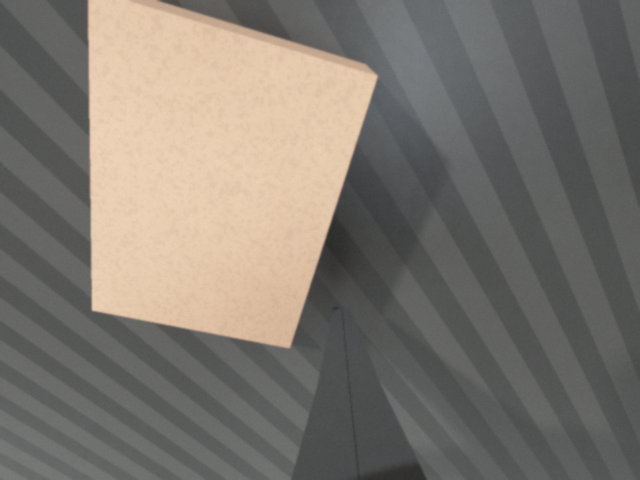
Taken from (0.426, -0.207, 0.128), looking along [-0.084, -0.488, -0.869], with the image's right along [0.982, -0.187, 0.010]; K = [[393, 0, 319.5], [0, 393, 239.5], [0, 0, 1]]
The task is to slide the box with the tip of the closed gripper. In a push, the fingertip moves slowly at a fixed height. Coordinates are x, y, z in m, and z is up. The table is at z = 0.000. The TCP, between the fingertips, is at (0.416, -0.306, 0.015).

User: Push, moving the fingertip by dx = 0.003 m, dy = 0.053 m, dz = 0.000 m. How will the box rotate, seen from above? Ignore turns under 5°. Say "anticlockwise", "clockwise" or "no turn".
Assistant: anticlockwise

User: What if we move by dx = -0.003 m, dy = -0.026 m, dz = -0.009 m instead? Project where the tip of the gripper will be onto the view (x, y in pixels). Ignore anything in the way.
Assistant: (343, 352)
